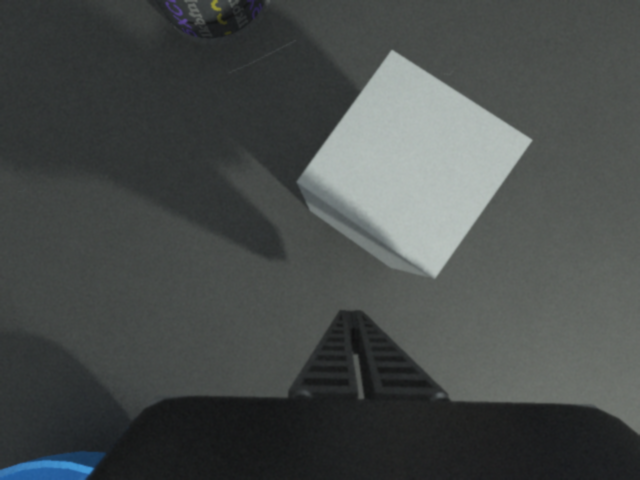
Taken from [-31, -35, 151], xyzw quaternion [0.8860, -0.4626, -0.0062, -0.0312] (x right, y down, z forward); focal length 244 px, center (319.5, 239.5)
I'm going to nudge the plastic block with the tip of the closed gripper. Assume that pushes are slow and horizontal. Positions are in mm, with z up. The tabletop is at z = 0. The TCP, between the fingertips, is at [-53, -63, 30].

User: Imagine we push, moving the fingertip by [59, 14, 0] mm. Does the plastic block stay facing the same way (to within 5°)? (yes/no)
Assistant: no

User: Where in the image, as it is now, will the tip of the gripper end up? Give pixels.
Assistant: [395, 208]

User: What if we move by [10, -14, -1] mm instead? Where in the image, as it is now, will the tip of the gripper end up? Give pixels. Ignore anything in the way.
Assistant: [384, 321]

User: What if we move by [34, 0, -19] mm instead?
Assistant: [381, 263]

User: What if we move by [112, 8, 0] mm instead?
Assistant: [464, 127]
